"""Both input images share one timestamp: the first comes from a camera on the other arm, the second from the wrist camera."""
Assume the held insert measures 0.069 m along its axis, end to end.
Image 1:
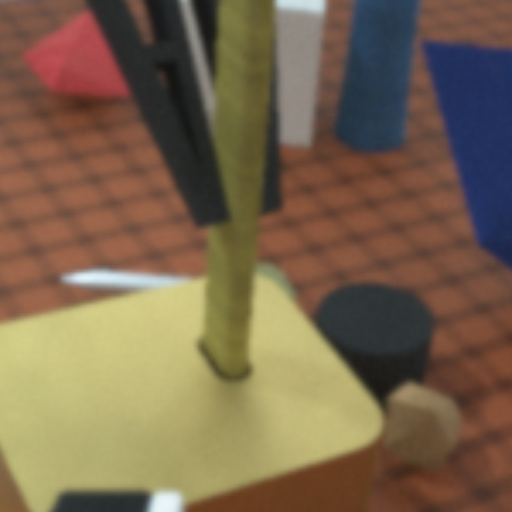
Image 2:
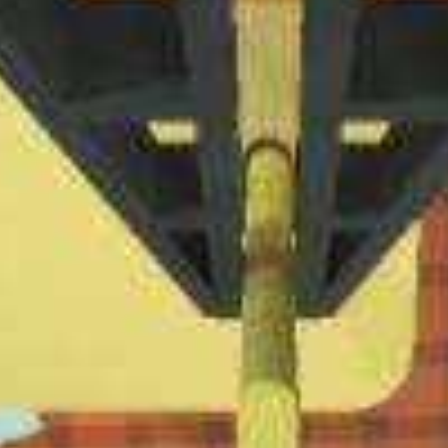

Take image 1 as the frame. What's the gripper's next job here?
It's lined up and straight, so push it straight in.
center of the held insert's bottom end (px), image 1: x=224, y=356
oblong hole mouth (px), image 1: x=224, y=356
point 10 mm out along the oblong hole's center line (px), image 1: x=226, y=310
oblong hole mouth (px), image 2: x=268, y=192
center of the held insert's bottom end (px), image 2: x=268, y=195
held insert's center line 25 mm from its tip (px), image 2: x=268, y=263
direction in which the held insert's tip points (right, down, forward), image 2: [0.00, -0.42, 0.91]
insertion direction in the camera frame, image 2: [0.00, -0.42, 0.91]
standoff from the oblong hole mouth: 0.2 mm
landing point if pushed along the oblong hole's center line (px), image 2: x=268, y=194
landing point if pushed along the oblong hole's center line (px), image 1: x=224, y=357
